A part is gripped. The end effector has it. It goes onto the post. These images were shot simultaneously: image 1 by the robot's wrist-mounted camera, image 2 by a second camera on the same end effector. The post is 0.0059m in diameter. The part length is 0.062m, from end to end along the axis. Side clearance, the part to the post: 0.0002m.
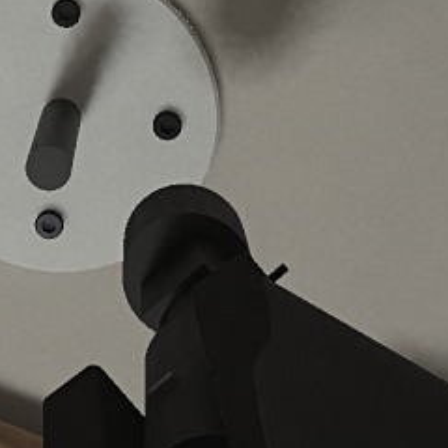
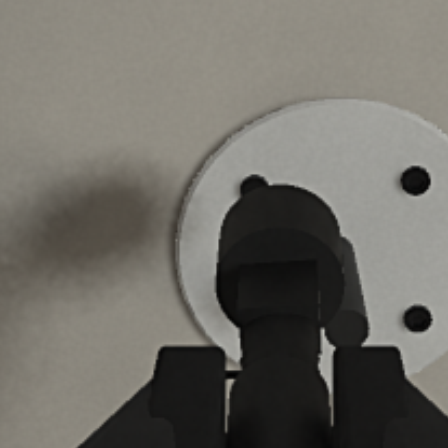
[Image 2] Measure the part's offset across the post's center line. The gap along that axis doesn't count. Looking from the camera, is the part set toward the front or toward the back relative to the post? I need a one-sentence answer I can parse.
It is set toward the front.
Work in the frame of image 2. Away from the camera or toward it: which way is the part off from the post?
toward
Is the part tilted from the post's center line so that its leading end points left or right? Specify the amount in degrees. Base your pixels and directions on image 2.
Right, 2.2°
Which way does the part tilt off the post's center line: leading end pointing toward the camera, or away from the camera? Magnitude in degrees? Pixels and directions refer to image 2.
Toward, 2.0°
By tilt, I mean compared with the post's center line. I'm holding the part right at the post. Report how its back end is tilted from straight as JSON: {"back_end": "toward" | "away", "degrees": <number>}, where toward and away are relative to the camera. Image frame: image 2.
{"back_end": "away", "degrees": 2.0}
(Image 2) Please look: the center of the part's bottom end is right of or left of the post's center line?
Left
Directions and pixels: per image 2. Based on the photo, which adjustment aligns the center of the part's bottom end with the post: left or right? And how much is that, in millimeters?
Right, 6.9 mm
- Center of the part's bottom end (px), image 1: (184, 242)
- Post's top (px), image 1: (48, 168)
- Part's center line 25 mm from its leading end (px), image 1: (192, 316)
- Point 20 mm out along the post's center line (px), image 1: (35, 221)
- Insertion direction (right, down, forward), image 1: [0.08, -0.15, 0.99]
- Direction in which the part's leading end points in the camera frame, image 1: [0.08, -0.10, 0.99]
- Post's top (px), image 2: (347, 329)
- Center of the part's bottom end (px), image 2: (280, 238)
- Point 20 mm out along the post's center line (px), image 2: (359, 404)
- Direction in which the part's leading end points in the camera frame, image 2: [0.00, -0.41, 0.91]
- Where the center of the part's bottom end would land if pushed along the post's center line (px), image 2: (278, 217)
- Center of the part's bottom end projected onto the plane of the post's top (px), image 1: (182, 223)
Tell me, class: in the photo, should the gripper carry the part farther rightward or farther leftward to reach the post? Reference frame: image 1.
It should carry it farther leftward.
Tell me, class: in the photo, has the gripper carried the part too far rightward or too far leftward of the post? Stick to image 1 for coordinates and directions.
It has carried it too far rightward.
